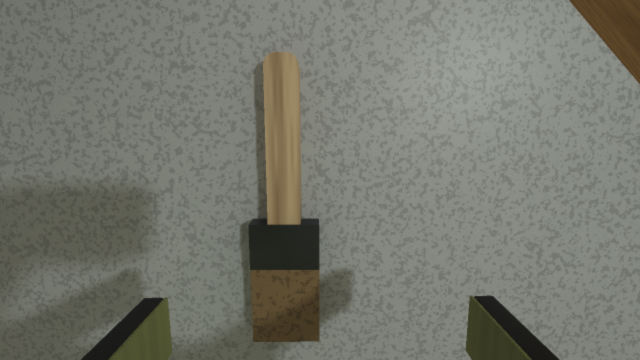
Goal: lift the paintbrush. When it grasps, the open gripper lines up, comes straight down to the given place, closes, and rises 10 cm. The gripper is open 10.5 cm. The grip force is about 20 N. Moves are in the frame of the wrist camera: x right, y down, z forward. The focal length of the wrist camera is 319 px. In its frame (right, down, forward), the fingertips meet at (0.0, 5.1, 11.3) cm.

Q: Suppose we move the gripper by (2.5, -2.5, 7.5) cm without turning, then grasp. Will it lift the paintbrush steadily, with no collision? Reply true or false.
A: false
